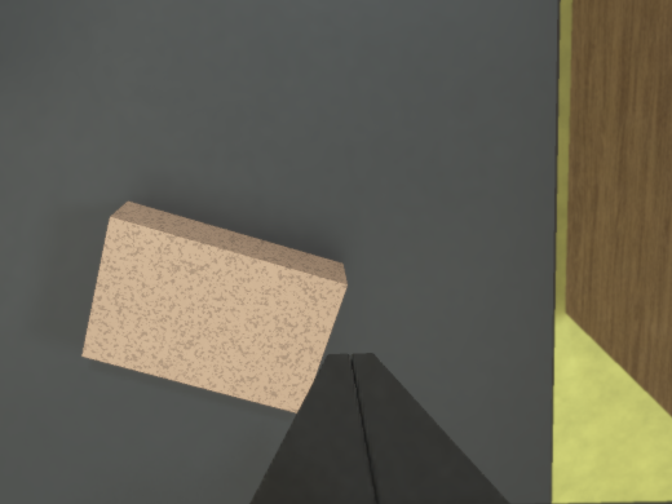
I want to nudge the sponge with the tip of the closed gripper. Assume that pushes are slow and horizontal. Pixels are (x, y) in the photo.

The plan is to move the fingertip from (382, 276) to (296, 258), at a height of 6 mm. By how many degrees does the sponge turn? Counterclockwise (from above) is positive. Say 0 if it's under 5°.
15
